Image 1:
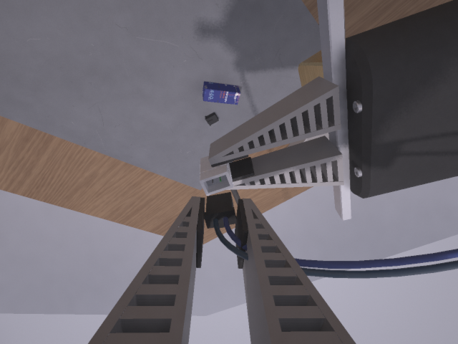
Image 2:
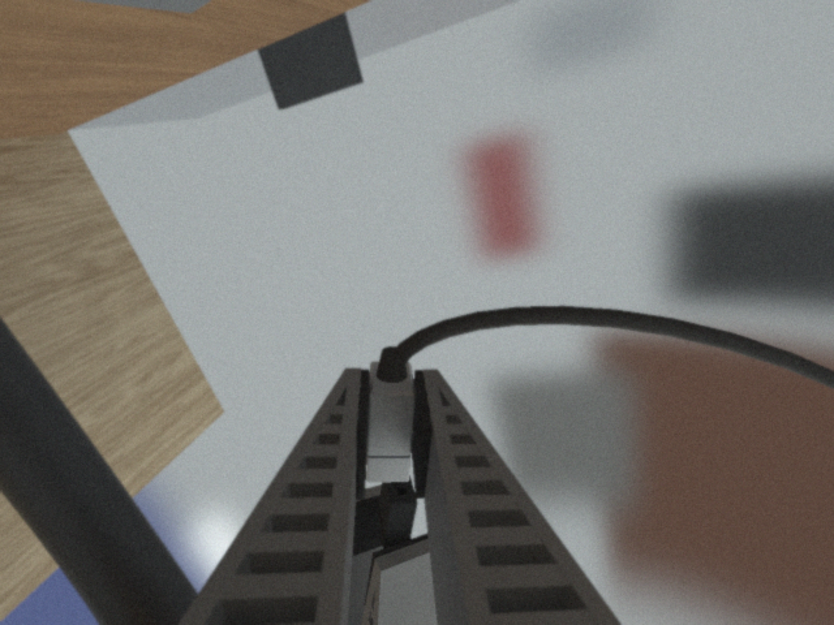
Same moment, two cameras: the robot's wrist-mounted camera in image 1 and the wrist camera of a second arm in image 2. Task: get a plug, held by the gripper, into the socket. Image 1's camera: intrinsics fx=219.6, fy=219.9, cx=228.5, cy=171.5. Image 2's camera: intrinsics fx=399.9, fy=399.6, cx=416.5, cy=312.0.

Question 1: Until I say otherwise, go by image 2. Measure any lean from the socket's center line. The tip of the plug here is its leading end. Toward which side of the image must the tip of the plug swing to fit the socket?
Left

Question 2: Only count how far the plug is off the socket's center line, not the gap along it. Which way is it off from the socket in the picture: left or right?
Right

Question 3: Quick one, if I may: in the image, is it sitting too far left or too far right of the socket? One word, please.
right
